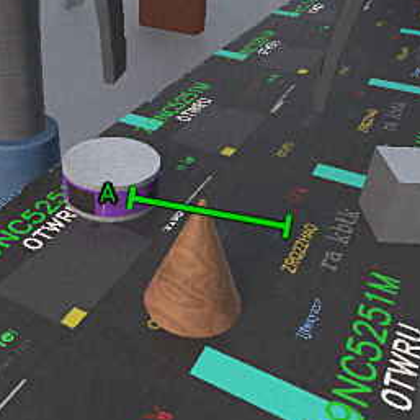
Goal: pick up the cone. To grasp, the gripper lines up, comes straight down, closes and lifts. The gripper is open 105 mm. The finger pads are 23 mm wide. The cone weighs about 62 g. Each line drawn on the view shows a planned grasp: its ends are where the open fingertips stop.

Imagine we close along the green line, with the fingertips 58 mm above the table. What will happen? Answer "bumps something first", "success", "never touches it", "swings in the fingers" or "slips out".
never touches it
